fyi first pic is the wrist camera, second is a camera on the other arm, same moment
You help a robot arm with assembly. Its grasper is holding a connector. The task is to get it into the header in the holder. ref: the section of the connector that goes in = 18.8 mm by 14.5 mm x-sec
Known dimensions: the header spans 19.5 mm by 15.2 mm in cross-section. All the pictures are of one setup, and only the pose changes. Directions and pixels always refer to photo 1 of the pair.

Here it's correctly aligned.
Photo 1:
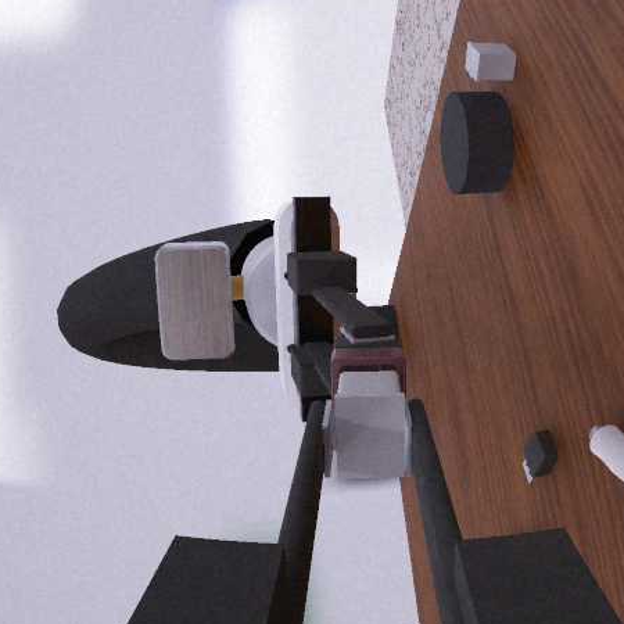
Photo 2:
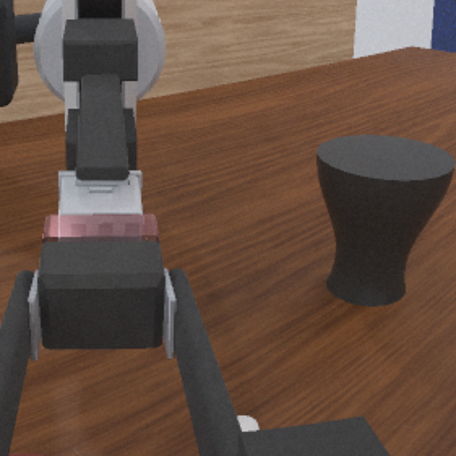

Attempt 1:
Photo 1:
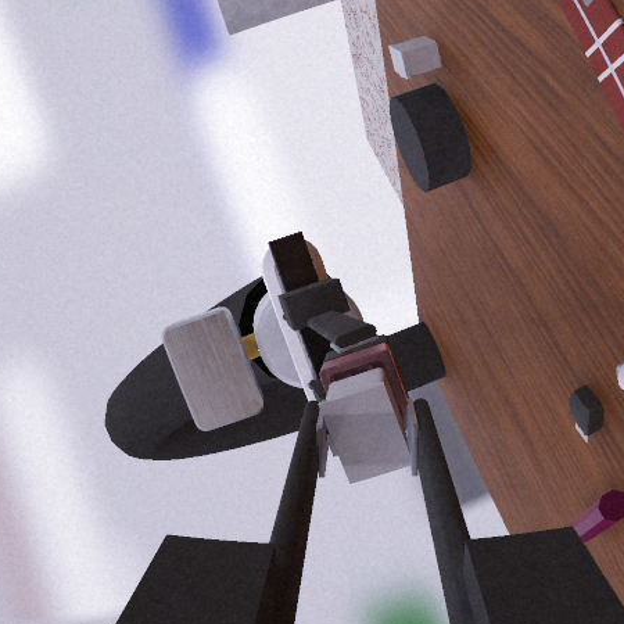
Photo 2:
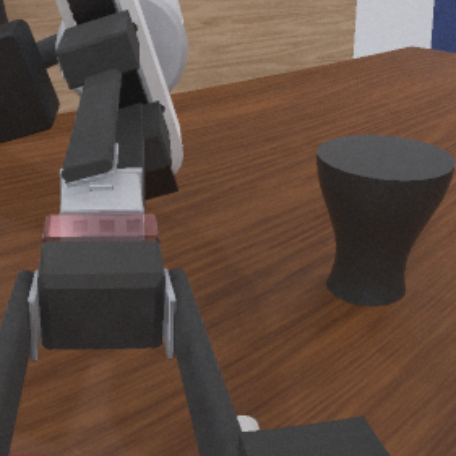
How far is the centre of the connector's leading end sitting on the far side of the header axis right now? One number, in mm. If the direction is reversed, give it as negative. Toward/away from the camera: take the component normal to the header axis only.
+0.3

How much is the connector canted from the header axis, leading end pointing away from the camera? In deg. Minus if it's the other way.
+0.3

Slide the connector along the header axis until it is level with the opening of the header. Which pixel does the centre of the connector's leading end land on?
(367, 401)

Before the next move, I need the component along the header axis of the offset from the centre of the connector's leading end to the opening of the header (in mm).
5.4

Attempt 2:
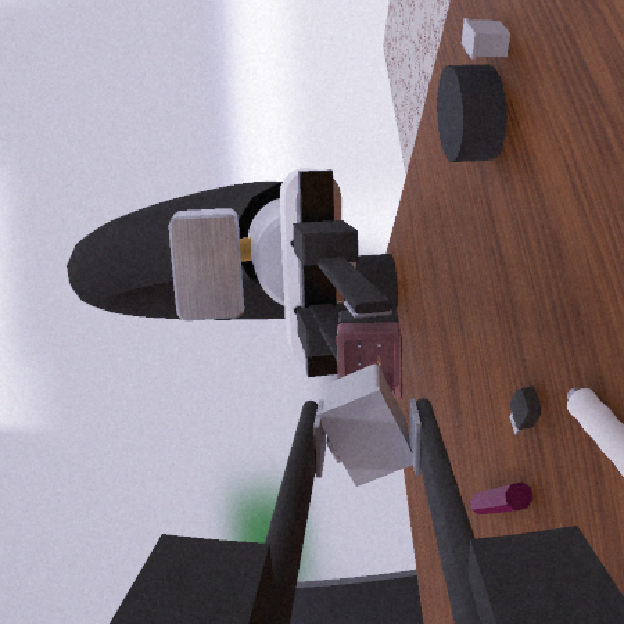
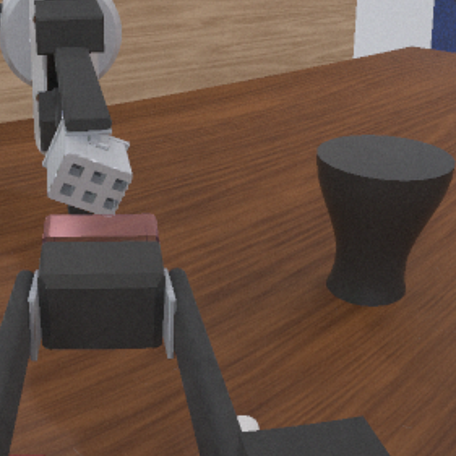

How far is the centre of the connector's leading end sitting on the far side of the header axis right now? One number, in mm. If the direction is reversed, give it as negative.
-2.7

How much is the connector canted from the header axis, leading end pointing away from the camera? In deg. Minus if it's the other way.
+3.9

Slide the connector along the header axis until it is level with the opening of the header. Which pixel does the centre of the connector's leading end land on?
(365, 361)

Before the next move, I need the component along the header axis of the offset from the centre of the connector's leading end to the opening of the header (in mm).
27.9

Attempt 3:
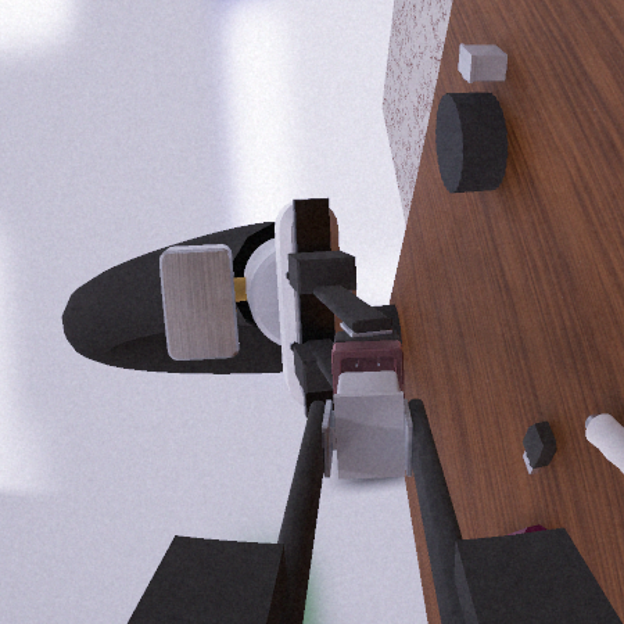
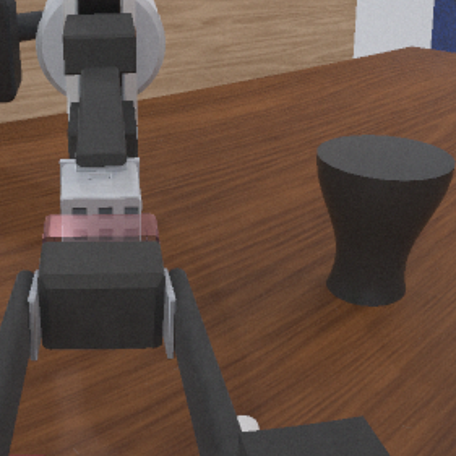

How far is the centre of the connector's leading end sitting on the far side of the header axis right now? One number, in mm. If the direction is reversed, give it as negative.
+0.1

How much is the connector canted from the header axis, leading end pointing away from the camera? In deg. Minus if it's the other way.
+0.5

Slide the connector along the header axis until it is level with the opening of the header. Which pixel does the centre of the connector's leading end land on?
(368, 391)

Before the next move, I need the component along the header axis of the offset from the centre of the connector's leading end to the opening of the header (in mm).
11.1

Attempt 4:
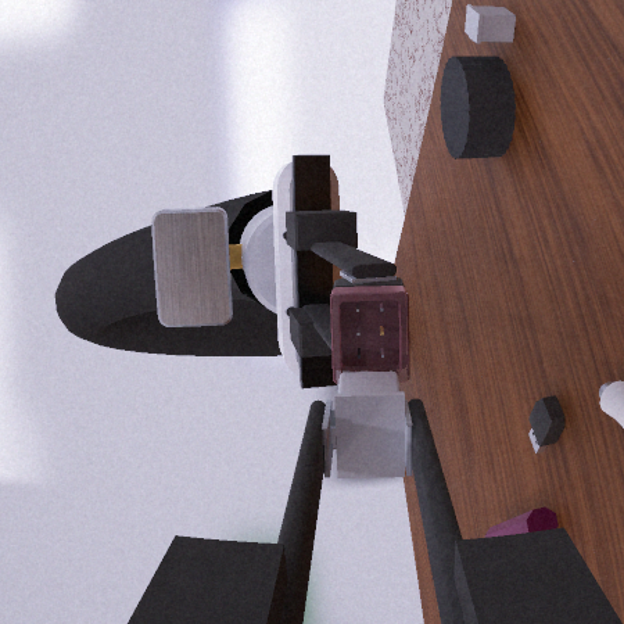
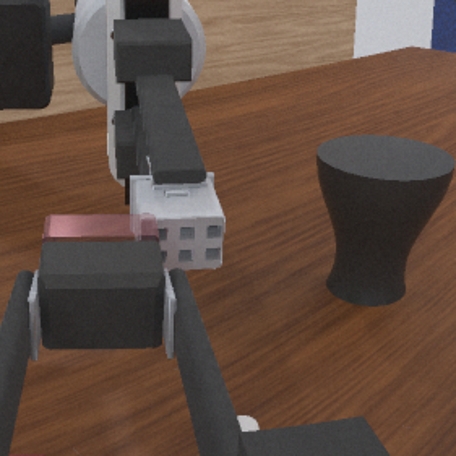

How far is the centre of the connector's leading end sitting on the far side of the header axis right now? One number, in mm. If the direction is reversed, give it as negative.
+17.7

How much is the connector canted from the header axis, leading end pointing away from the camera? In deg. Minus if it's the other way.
+1.0

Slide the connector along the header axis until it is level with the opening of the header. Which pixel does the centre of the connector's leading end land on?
(369, 405)

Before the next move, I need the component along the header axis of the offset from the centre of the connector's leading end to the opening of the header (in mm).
0.3
